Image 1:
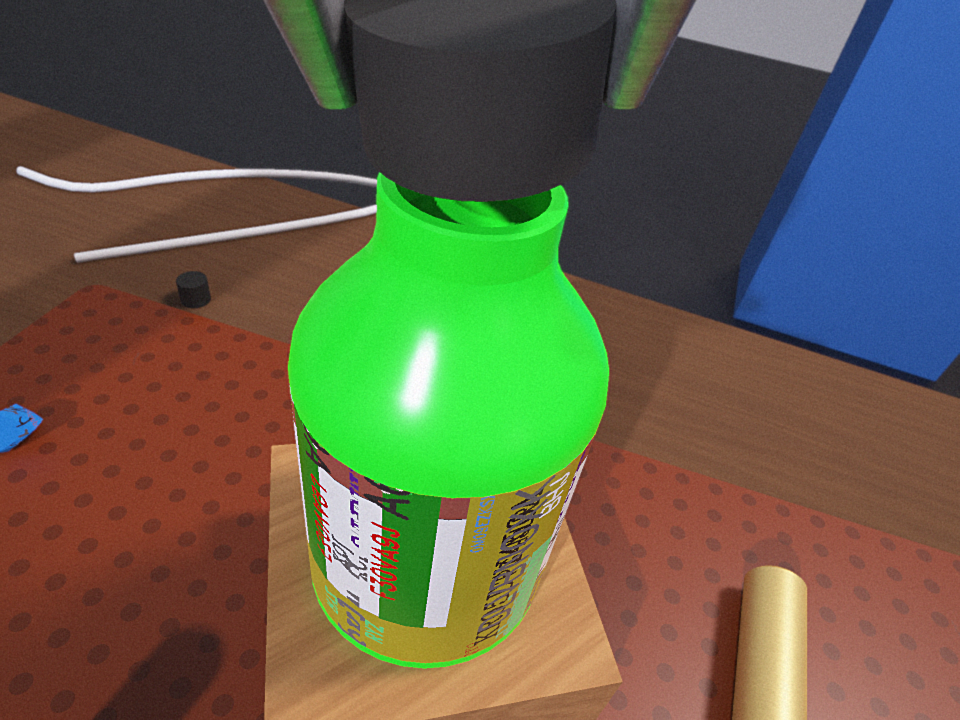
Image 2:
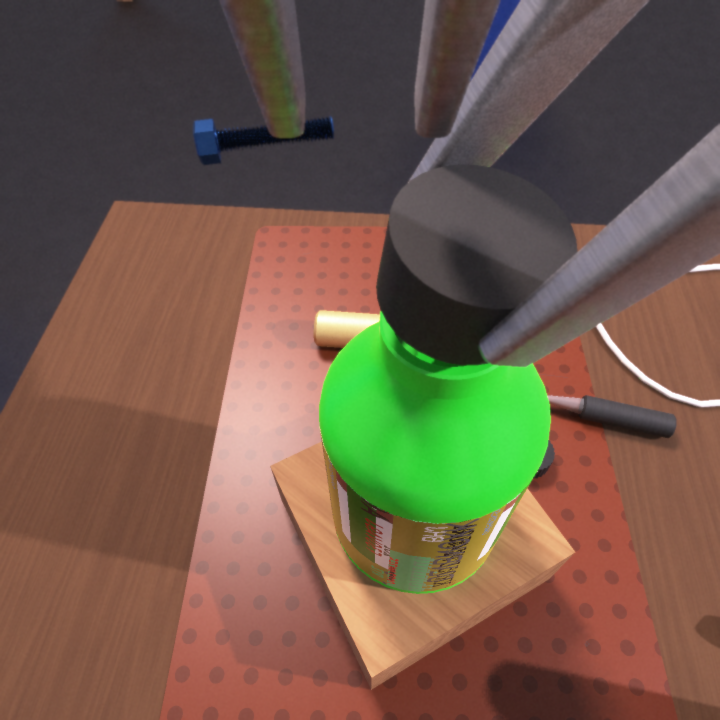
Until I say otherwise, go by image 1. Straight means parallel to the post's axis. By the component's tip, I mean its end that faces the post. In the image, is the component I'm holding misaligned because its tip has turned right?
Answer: Yes
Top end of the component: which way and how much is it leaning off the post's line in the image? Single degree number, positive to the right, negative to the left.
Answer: -7°
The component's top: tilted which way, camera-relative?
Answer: Toward the camera.
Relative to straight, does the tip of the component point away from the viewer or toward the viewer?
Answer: away
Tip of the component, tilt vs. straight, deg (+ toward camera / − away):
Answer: -5°
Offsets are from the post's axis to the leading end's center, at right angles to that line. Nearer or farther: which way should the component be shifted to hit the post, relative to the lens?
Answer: Farther
